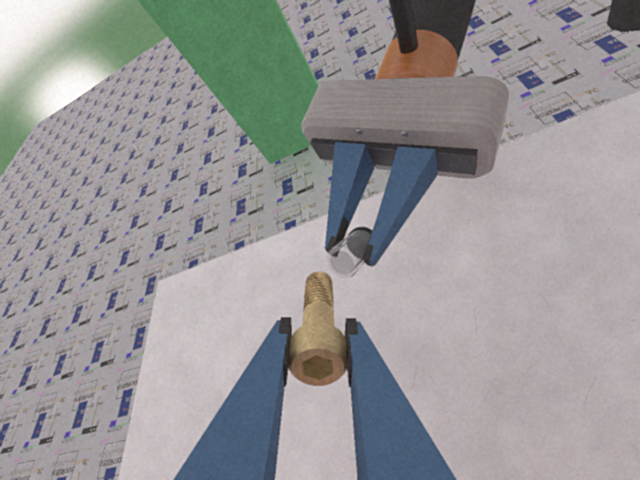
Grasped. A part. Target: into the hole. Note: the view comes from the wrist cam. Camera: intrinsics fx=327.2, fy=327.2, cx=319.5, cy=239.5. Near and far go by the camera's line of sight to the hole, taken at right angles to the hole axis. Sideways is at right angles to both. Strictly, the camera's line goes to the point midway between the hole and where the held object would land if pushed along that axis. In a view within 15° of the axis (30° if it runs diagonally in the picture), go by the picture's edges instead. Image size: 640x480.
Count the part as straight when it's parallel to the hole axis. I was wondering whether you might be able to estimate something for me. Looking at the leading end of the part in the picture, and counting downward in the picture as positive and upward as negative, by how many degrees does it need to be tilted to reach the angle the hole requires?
+24°
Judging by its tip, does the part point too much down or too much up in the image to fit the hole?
up
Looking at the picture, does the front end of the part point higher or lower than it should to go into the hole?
higher
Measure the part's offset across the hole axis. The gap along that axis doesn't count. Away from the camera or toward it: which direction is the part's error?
Toward the camera.
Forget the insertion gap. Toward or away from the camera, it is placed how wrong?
Too much toward the camera
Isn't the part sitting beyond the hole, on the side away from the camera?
No
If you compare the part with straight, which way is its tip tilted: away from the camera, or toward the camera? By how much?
Away from the camera, 16 degrees
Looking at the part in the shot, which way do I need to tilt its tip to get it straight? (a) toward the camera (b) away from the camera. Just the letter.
a
